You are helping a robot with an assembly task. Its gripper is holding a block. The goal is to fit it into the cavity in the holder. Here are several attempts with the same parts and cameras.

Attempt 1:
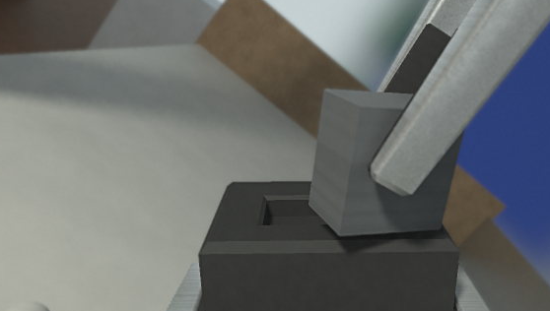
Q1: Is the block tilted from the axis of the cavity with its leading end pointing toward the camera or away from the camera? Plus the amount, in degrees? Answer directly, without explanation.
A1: Toward, 0.9°
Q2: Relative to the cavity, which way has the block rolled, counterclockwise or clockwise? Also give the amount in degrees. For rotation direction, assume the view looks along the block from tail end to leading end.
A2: Counterclockwise, 22.0°
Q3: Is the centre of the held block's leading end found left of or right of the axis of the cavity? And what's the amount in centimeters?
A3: Right, 1.28 cm
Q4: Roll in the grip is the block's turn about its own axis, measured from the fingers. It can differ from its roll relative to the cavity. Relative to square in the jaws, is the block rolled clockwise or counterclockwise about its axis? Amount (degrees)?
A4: Counterclockwise, 22.0°
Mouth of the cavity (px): (316, 208)

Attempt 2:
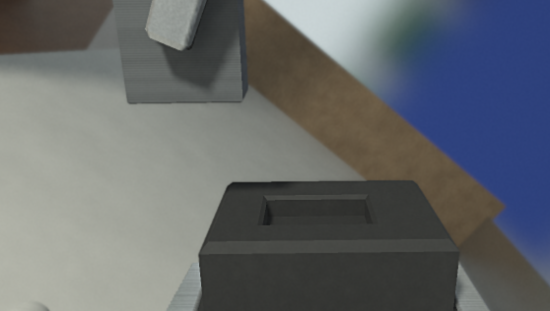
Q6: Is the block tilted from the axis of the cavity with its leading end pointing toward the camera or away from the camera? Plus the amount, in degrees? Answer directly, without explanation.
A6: 0.0°
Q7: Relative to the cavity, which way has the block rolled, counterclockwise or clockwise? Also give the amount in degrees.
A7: Counterclockwise, 1.6°
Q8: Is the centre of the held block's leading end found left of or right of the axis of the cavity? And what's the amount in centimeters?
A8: Left, 2.76 cm
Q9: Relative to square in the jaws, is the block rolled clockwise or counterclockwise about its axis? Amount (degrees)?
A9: 0.0°
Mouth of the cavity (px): (316, 208)

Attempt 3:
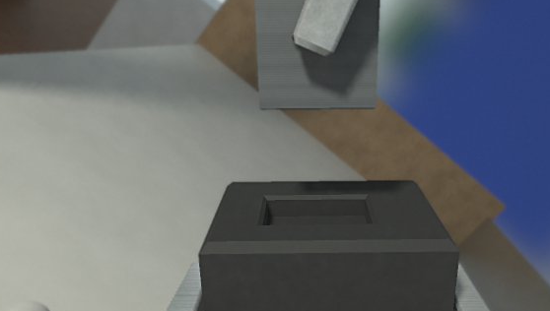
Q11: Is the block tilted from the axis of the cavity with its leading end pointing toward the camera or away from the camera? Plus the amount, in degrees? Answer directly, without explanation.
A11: 0.0°
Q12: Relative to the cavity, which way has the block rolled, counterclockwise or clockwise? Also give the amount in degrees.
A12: 0.0°
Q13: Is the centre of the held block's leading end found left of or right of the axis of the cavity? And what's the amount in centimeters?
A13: 0.00 cm
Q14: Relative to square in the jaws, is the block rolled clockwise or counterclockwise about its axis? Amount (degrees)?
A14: 0.0°
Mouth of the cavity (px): (316, 208)

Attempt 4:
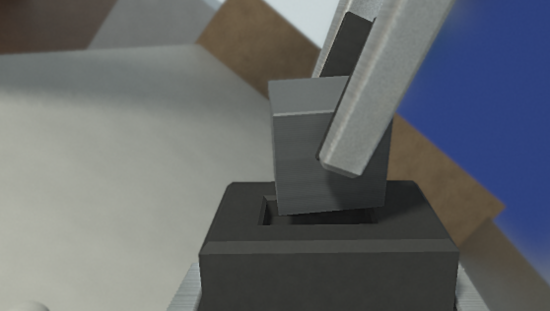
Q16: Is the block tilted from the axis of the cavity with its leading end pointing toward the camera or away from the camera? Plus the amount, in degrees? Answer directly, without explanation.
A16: Away, 16.9°
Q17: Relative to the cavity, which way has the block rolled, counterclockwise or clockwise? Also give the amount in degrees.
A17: Counterclockwise, 6.4°
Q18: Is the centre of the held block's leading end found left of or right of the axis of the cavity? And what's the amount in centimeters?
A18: Right, 0.23 cm
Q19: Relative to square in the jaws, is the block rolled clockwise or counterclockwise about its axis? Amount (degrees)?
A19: Clockwise, 4.0°
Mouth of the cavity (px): (316, 208)

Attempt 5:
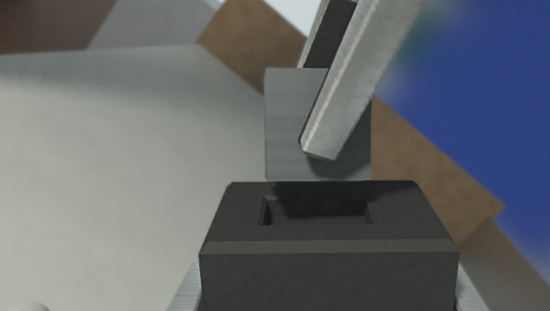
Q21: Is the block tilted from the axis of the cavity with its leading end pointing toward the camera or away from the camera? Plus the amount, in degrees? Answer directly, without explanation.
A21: Toward, 15.5°
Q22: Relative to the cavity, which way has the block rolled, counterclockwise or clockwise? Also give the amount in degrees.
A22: Counterclockwise, 6.0°
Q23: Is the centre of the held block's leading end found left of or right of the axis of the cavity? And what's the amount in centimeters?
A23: Left, 0.04 cm
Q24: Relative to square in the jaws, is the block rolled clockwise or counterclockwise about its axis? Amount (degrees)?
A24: Clockwise, 1.0°
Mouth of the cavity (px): (316, 208)

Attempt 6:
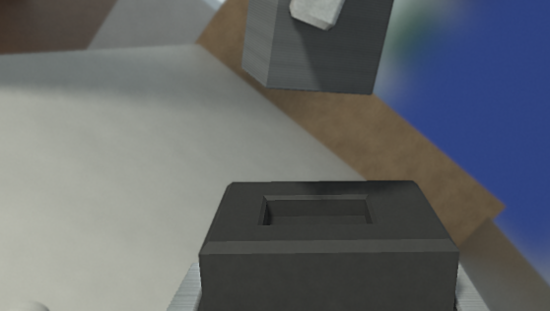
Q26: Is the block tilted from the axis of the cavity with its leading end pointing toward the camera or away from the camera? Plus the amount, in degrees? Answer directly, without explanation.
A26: Away, 4.1°
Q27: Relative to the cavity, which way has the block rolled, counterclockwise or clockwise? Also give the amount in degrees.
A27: Counterclockwise, 24.3°
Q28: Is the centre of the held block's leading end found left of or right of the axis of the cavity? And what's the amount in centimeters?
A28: Left, 0.23 cm
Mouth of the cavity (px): (316, 208)

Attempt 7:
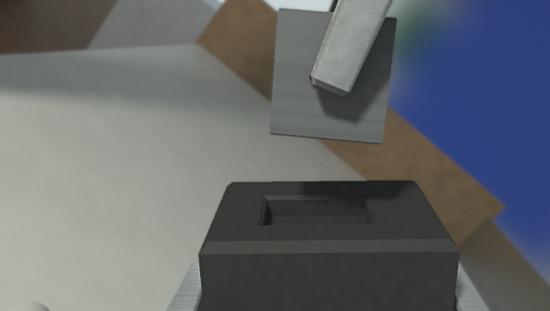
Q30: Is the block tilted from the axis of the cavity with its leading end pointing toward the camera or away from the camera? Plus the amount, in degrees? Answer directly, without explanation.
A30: Toward, 8.4°
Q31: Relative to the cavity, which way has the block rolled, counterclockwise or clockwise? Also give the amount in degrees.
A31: Clockwise, 3.9°
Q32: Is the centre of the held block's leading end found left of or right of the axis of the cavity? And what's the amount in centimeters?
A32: Right, 0.21 cm
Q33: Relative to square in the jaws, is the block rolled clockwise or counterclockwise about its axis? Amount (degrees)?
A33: Clockwise, 4.3°
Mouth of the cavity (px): (316, 208)

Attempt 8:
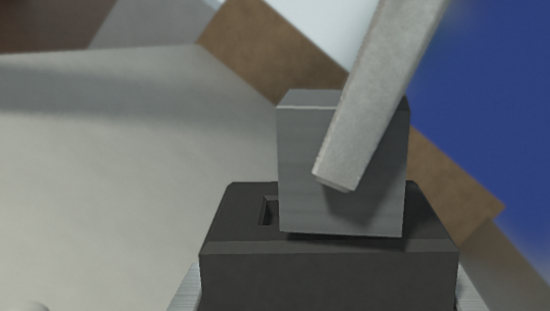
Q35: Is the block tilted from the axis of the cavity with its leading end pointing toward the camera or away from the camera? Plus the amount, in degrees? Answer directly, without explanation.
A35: Away, 2.4°
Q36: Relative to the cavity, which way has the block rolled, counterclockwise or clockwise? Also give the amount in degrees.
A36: Clockwise, 7.2°
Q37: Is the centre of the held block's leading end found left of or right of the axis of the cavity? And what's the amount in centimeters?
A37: Right, 0.56 cm
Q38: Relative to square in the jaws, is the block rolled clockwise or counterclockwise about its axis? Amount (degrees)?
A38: 0.0°
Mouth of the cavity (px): (316, 208)
